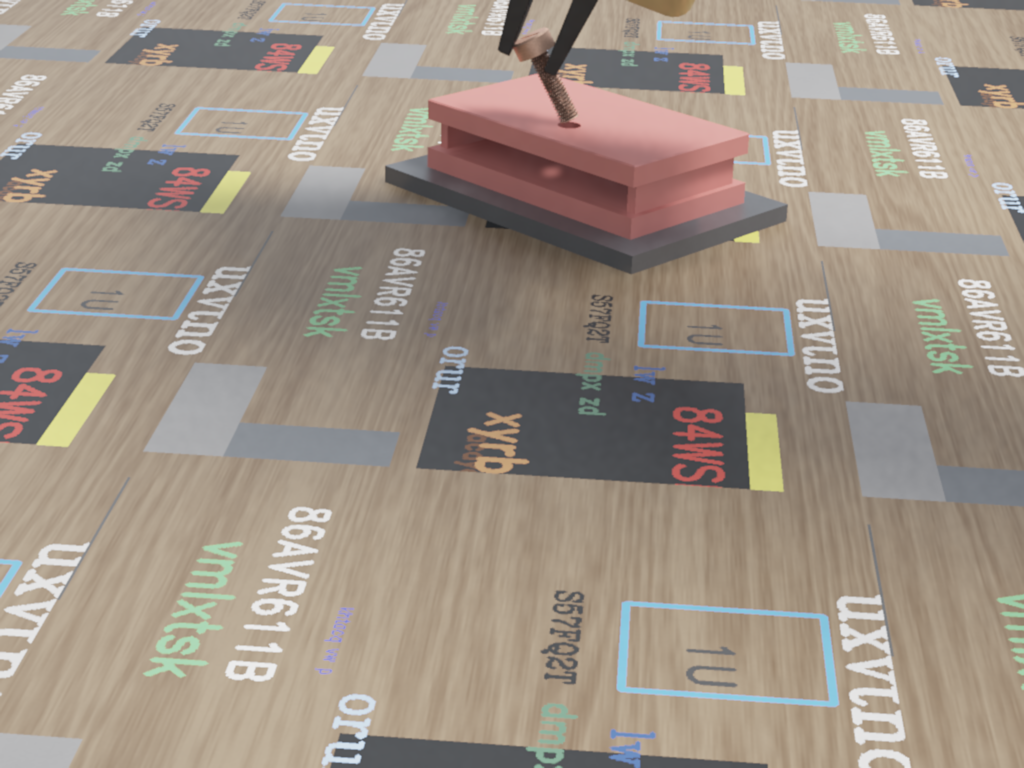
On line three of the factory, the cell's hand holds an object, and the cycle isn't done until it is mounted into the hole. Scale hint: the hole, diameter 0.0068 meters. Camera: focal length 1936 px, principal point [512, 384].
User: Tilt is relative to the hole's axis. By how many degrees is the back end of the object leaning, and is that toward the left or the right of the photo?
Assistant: 28°, toward the left.
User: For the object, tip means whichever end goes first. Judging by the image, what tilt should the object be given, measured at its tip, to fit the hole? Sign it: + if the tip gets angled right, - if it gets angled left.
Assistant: -28°
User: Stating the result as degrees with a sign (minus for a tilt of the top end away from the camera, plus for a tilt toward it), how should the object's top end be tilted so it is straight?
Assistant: +4°
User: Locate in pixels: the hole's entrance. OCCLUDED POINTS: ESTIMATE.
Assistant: [569, 125]
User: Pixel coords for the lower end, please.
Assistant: [570, 119]
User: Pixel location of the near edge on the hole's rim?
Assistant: [569, 128]
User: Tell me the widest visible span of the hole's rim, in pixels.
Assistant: 24 px
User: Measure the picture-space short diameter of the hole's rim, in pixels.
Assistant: 7 px
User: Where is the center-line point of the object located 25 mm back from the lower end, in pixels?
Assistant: [531, 40]
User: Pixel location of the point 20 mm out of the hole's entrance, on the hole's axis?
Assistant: [572, 56]
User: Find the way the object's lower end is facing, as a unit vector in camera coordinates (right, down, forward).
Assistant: [0.44, 0.85, 0.29]
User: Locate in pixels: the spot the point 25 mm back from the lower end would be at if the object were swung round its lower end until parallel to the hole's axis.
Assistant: [573, 33]
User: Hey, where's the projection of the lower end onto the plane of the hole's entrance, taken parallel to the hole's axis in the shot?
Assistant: [569, 124]
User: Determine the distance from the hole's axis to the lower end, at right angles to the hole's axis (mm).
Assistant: 1.1 mm
